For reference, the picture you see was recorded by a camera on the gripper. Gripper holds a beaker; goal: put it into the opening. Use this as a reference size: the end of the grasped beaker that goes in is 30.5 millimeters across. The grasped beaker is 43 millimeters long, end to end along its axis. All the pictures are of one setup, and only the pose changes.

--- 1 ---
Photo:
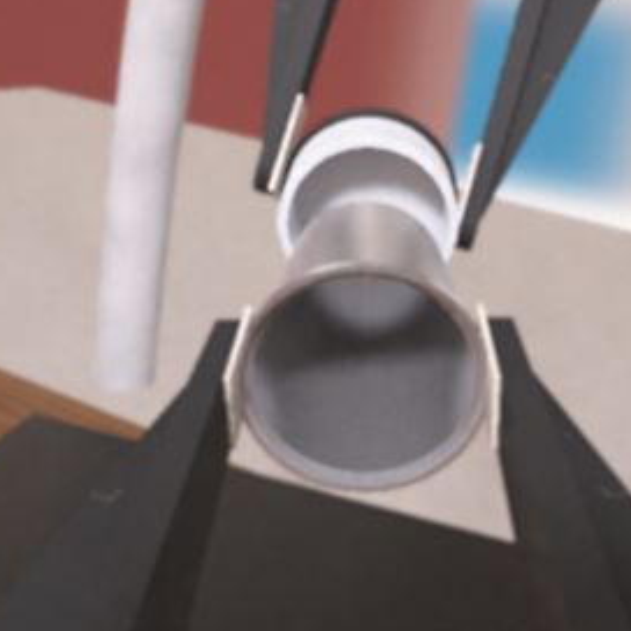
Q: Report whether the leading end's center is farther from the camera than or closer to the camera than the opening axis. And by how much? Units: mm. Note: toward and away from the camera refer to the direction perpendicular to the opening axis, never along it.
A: 0.0 mm

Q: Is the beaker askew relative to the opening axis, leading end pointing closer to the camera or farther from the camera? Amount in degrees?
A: 0°
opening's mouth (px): x=368, y=225
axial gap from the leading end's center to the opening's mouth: 28.0 mm

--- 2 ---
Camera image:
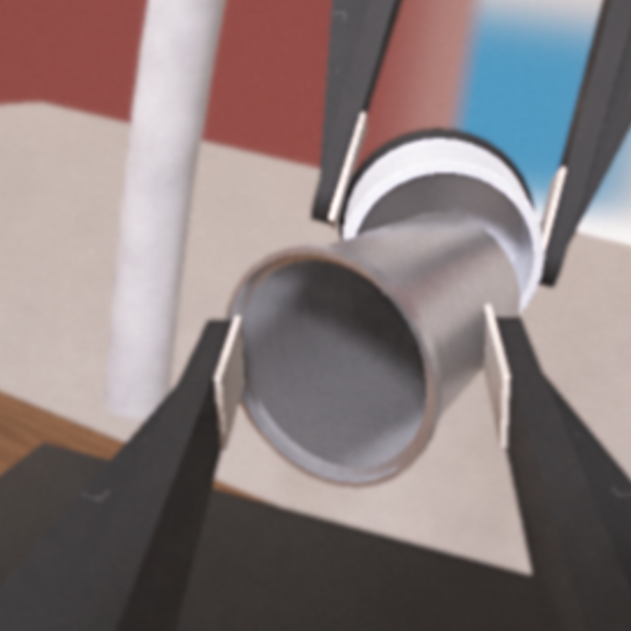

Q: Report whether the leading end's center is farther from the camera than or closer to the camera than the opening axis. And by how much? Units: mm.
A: farther, 2.8 mm

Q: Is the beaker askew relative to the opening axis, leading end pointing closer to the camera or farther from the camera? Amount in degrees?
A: farther, 9°
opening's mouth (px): x=442, y=259
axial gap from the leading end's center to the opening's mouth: 8.8 mm

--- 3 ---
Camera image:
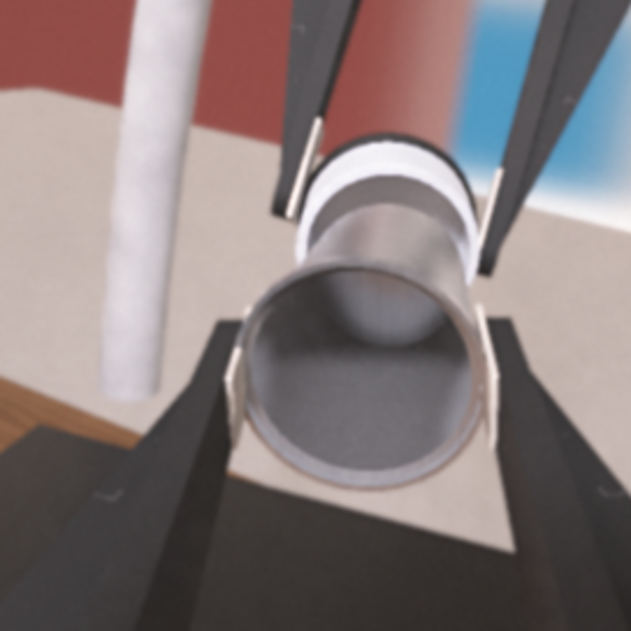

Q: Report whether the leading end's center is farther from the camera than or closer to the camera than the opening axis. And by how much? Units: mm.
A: closer, 4.0 mm

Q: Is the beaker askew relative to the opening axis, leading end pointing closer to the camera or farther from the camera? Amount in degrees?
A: farther, 2°
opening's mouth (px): x=388, y=252
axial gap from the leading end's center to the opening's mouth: 23.6 mm

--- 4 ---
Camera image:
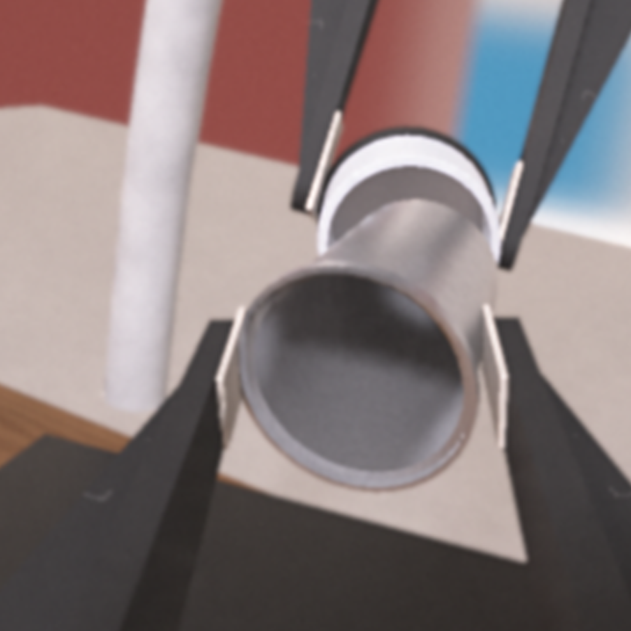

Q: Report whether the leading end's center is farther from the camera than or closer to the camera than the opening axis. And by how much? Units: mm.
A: closer, 2.9 mm

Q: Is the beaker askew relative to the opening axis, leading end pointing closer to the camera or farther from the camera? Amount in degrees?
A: 0°
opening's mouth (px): x=409, y=245
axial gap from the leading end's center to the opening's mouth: 24.7 mm

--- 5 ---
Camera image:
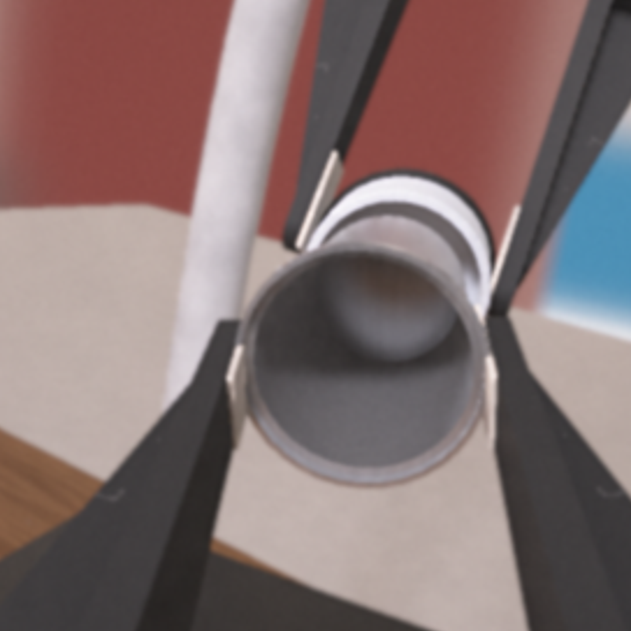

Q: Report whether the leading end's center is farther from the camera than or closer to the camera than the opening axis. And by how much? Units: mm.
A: closer, 2.6 mm

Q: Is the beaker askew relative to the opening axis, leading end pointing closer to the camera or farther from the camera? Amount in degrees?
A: 0°
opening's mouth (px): x=395, y=284
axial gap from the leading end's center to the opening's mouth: 14.8 mm

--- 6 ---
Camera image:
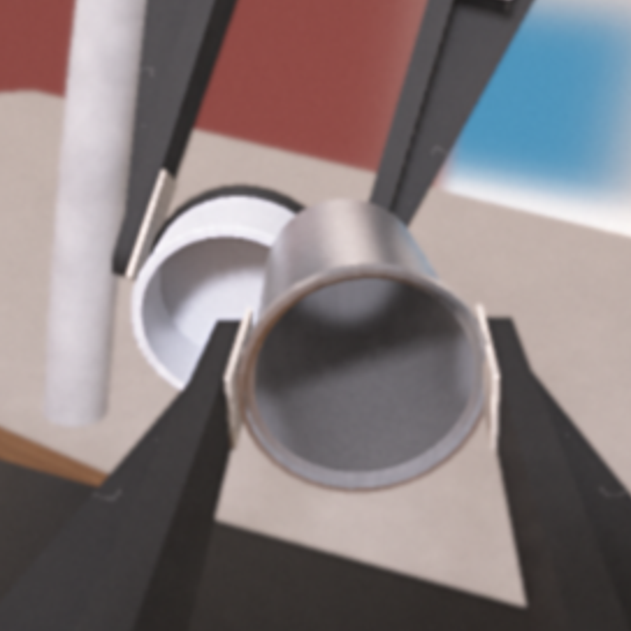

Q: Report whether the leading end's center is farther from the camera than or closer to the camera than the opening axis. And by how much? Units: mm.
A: closer, 16.7 mm
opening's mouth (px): x=230, y=319
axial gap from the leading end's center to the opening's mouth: 2.3 mm

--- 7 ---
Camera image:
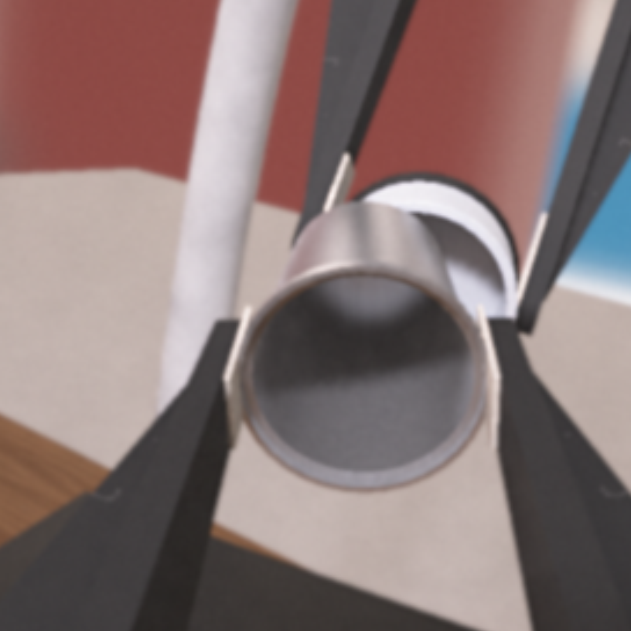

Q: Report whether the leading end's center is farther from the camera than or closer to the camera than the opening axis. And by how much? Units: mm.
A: closer, 3.4 mm

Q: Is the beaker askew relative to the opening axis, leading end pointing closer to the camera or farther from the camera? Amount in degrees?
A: closer, 4°
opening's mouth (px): x=414, y=300
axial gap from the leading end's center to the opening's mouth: 2.2 mm
